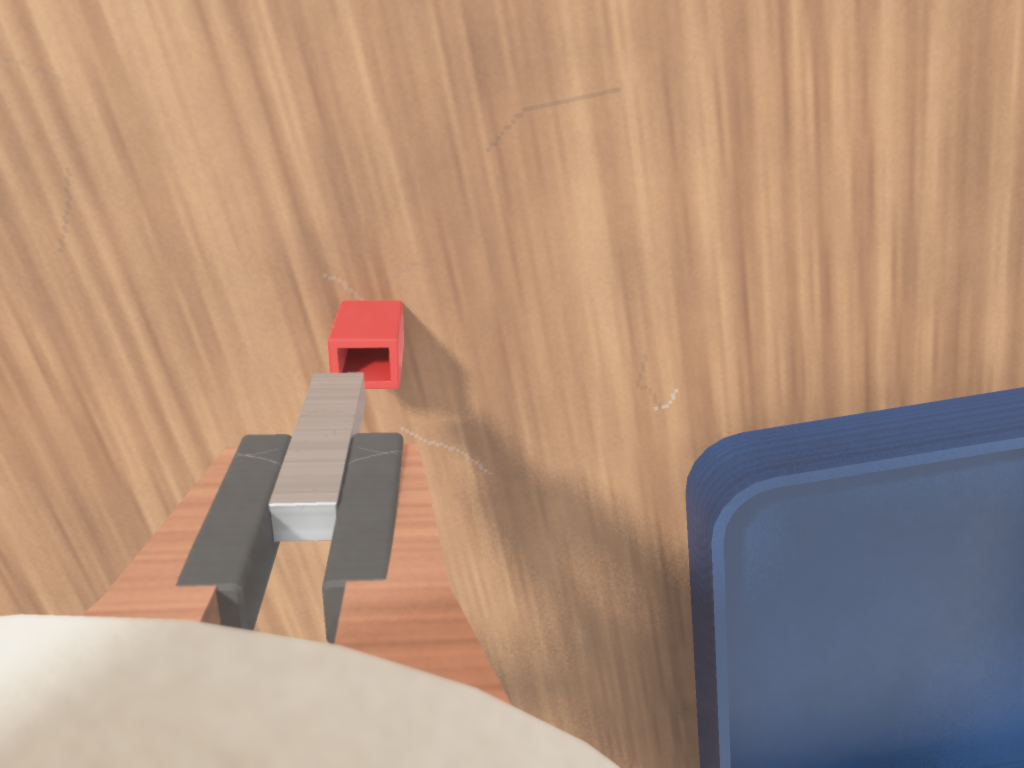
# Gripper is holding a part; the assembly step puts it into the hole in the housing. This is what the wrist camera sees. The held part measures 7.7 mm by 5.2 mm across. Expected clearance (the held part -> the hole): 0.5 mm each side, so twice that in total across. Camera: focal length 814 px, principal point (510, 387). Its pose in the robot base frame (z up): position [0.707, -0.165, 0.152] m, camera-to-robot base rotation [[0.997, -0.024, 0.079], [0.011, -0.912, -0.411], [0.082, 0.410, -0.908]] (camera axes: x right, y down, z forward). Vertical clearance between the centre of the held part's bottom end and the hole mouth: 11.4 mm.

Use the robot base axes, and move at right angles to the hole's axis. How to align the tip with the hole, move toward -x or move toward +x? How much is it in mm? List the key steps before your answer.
Move to the right ≈ 3.0 mm, along [0.96, -0.27, 0.00]
Move further from the camera ≈ 0.2 mm, along [-0.27, -0.96, 0.00]
x: 3.0 × 0.96 + 0.2 × -0.27 = 2.8 mm
Final answer: 2.8 mm +x
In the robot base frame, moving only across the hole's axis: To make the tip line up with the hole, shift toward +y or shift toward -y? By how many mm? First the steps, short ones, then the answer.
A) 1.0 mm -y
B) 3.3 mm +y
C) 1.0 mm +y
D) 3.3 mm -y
Move to the right ≈ 3.0 mm, along [0.96, -0.27, 0.00]
Move further from the camera ≈ 0.2 mm, along [-0.27, -0.96, 0.00]
y: 3.0 × -0.27 + 0.2 × -0.96 = -1.0 mm
Final answer: A
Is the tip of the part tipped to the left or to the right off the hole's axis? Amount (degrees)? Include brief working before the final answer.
Tip at (340, 387)
30 mm back along its center line: (314, 486)
If it were straight, that would be at (314, 486)
The difference has a component of 0.0 px to the left
At about 8.19 px/mm, that's 0.0 / 8.19 = 0.0 mm
Its tail end leans asin(0.0 / 30) = 0° that way
Final answer: 0 deg
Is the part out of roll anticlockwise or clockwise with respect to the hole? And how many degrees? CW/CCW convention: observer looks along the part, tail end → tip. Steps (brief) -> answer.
Across its tip, its midline runs from (315, 387) to (364, 387)
Matched to the hole, that would run from (315, 387) to (364, 387)
So it's rolled about 0°
Final answer: 0 deg
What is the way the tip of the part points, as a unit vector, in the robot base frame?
[0.00, 0.00, -1.00]
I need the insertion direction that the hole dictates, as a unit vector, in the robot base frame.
[0.00, 0.00, -1.00]
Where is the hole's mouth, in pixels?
(364, 365)
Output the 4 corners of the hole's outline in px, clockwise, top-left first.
(337, 348), (389, 347), (390, 381), (339, 381)
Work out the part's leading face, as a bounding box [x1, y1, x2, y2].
[314, 372, 365, 402]
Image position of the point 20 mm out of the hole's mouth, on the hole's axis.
(353, 416)
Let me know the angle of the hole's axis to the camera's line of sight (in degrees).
23
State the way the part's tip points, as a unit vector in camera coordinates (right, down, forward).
[-0.08, -0.41, 0.91]
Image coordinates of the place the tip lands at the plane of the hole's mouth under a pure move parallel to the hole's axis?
(347, 360)
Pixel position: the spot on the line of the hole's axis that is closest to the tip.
(358, 392)
